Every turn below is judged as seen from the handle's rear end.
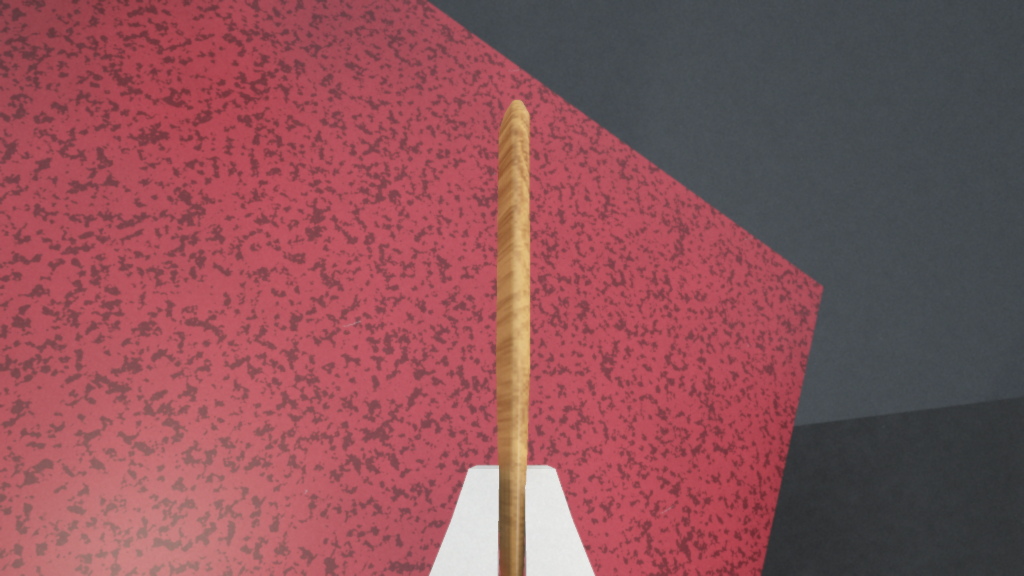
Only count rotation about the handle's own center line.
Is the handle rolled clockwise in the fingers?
yes
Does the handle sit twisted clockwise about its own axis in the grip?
yes
